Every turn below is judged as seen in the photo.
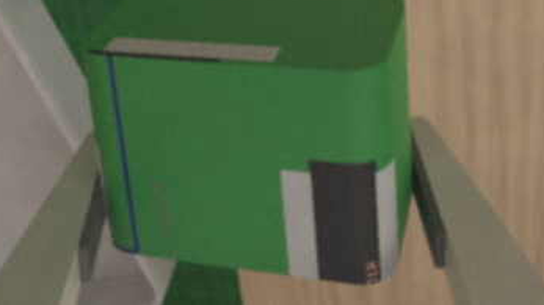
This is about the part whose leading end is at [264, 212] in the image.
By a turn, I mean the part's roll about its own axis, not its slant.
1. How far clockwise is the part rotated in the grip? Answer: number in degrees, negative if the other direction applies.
+17.8
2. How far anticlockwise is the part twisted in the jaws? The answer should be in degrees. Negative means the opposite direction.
-17.8
